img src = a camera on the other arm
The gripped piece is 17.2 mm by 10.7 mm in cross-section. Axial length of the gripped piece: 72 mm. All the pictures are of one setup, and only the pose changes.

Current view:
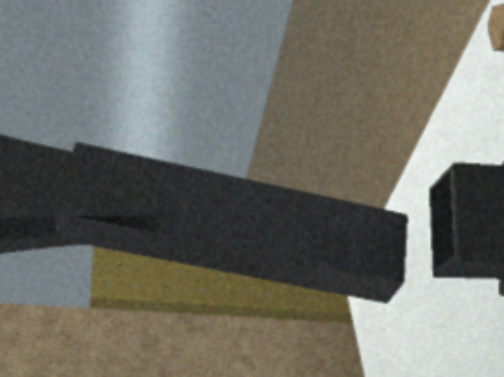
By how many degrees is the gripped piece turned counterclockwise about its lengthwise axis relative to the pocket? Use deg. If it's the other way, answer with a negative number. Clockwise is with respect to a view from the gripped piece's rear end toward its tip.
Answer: +14

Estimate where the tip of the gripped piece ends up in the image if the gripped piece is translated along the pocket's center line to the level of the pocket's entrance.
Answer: (425, 260)

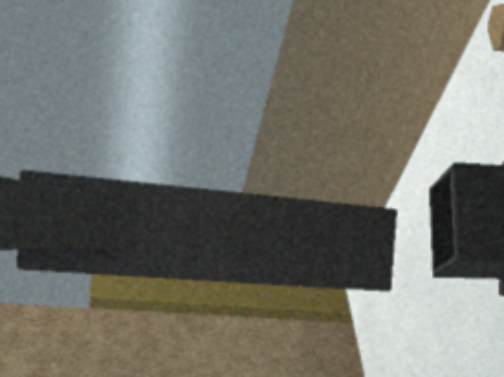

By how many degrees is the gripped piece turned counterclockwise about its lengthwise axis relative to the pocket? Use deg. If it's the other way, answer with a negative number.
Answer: -14

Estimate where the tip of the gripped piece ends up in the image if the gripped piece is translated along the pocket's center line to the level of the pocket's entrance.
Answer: (431, 252)

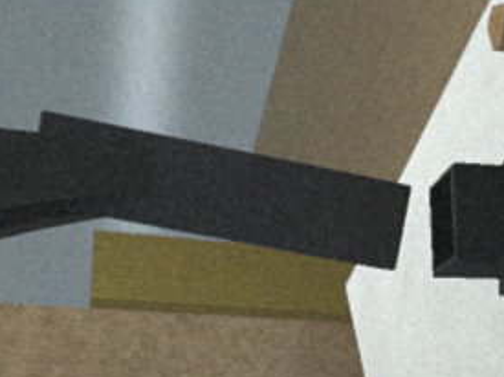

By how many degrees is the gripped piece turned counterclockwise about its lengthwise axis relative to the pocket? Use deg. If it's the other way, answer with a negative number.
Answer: -15

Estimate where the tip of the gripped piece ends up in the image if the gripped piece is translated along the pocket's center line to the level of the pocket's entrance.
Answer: (441, 231)

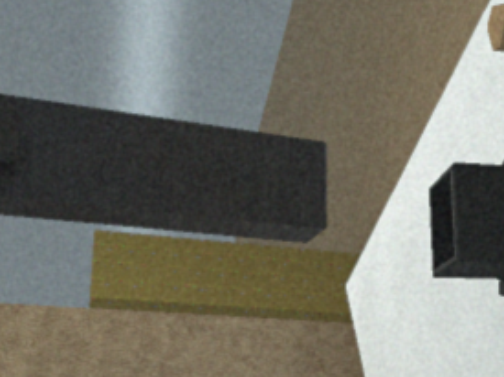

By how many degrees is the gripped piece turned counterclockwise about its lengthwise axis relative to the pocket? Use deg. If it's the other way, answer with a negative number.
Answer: -1

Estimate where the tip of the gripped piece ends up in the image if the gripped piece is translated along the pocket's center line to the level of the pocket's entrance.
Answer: (447, 200)

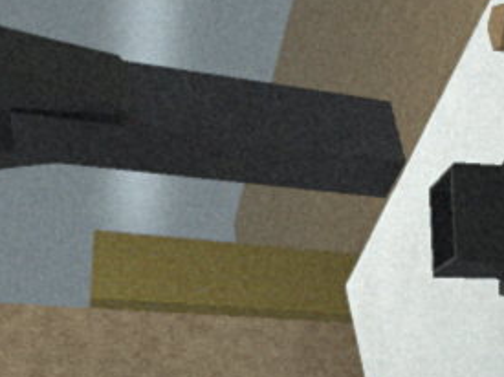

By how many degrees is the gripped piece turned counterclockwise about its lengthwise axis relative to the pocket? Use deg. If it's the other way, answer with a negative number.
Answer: +22

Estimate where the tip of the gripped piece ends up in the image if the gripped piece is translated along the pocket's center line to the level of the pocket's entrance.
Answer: (438, 153)

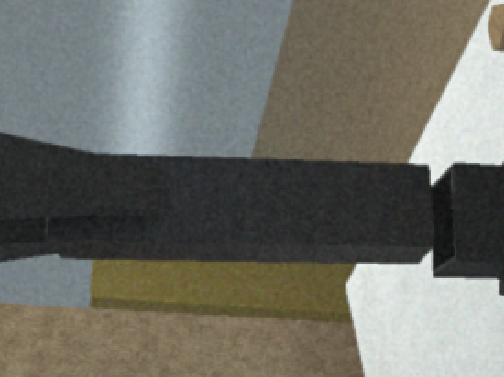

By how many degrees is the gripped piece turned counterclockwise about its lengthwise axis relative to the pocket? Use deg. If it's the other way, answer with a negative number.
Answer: +4

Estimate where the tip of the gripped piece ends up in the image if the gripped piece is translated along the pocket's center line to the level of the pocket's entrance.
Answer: (449, 216)

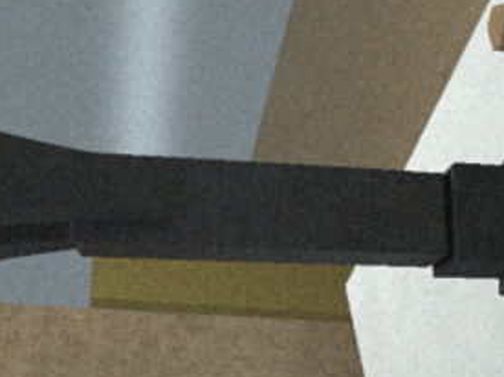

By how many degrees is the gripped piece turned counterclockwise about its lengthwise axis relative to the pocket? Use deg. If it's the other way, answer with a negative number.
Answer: 0

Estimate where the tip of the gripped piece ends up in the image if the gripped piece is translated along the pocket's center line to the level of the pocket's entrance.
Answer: (441, 221)

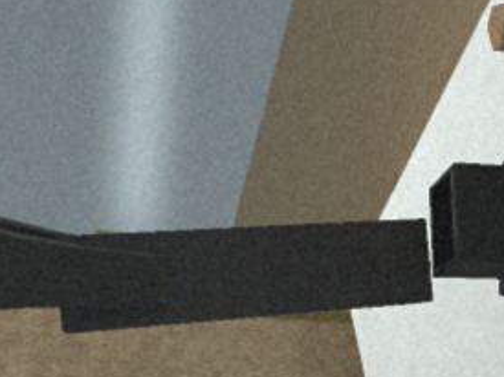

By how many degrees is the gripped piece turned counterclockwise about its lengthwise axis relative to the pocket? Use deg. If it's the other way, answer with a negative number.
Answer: -8

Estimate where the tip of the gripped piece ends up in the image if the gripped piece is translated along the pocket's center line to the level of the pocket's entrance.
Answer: (436, 263)
